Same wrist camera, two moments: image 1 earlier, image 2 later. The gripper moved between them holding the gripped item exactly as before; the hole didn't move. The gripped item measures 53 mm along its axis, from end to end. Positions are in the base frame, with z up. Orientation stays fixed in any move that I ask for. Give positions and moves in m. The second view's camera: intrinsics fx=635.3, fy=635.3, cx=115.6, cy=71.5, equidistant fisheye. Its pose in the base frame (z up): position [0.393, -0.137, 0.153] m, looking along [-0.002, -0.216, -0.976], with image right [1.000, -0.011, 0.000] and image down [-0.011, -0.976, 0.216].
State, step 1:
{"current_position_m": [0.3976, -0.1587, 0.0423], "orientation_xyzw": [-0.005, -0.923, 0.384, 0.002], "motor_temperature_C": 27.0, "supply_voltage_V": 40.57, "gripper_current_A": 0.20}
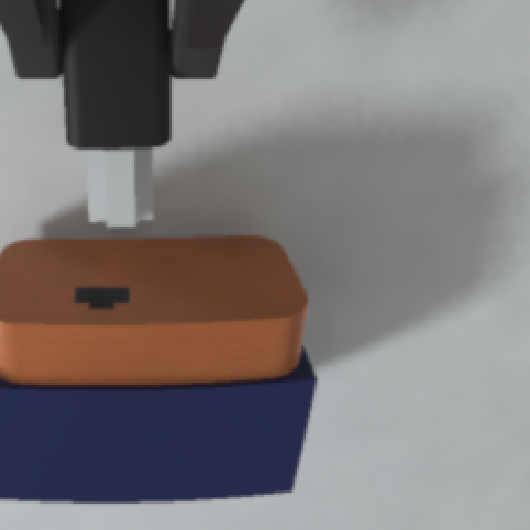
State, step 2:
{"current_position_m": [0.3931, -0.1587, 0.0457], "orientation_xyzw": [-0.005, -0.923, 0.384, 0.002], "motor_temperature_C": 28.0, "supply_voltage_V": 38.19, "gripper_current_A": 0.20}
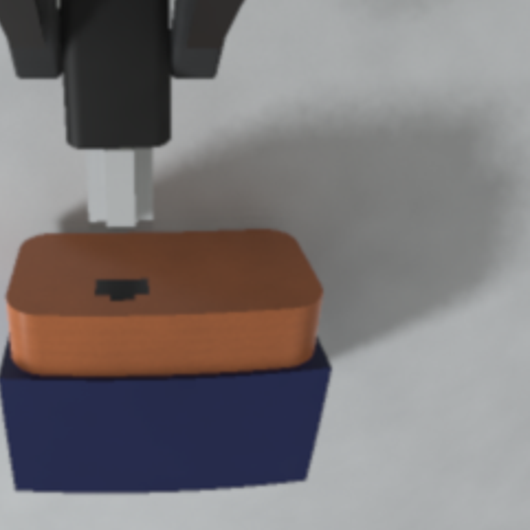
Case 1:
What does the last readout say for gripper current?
0.20 A
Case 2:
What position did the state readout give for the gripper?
[0.3931, -0.1587, 0.0457]
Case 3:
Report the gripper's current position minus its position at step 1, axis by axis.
[-0.0045, 0.0000, 0.0034]
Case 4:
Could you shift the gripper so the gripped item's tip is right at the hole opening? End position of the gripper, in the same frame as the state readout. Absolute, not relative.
[0.3933, -0.1850, 0.0294]
